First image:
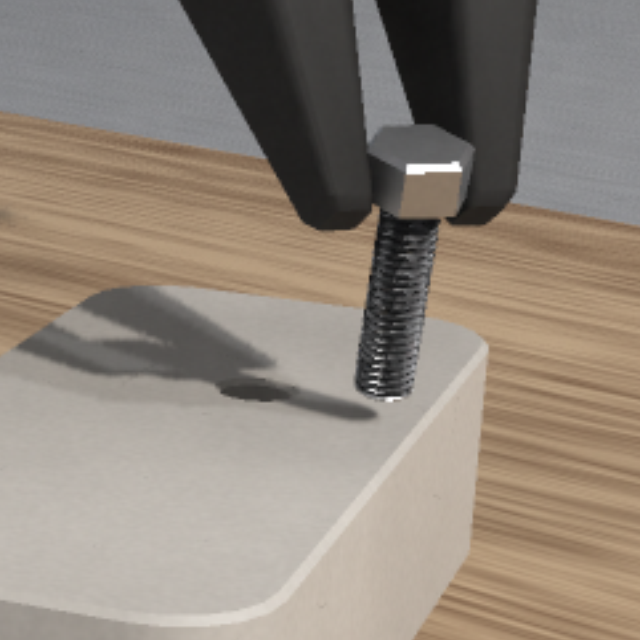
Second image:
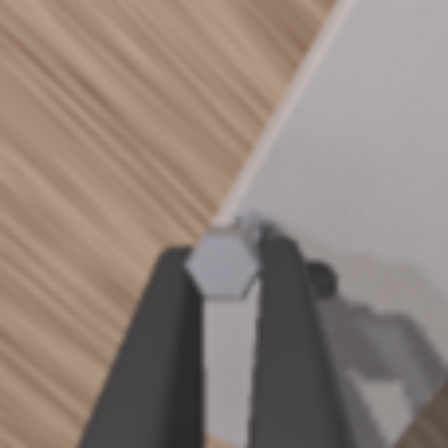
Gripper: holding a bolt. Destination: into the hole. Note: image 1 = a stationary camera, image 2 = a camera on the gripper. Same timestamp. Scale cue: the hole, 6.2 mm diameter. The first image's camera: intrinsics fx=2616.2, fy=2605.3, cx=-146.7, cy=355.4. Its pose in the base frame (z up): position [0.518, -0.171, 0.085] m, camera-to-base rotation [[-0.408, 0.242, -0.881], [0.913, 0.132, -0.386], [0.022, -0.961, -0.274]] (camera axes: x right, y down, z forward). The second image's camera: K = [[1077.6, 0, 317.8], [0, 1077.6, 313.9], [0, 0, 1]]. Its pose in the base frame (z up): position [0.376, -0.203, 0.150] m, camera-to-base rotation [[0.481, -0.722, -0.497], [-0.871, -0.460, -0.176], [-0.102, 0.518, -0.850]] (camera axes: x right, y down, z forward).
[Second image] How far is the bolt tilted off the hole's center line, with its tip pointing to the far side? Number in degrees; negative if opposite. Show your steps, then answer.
Tip at [251, 228]
20 mm back along its center line: [226, 262]
If it were straight, that would be at [224, 305]
The difference has a component of 38.5 px to the near side
At about 7.36 px/mm, that's 38.5 / 7.36 = 5.2 mm
Its rear end leans asin(5.2 / 20) = 15° that way, so its tip points to the far side
So: +15
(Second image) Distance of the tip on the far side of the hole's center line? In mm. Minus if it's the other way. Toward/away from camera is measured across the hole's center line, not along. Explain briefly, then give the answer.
The second image: tip at [251, 228], hole at [315, 282]
The first image: tip at [382, 387], hole at [256, 389]
Let g be the gap along the axis, d the offset away from the second image's camera, and s the offset to the right in the second image
s ≈ -10.4 mm
In the second image it looks -5.2 mm out along the axis: 0.5 g + 0.86 d + 0.06 s = -5.2
In the first image it looks 0.9 mm out along the axis: 0.96 g + 0.28 d = 0.9
Solving: g = 3.0 mm, d = -7.1 mm
So: -7.1
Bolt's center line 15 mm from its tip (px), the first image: [407, 230]
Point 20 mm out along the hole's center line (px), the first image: [271, 164]
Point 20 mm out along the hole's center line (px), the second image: [299, 362]
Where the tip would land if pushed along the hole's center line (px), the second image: [254, 218]
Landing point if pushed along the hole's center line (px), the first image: [380, 421]
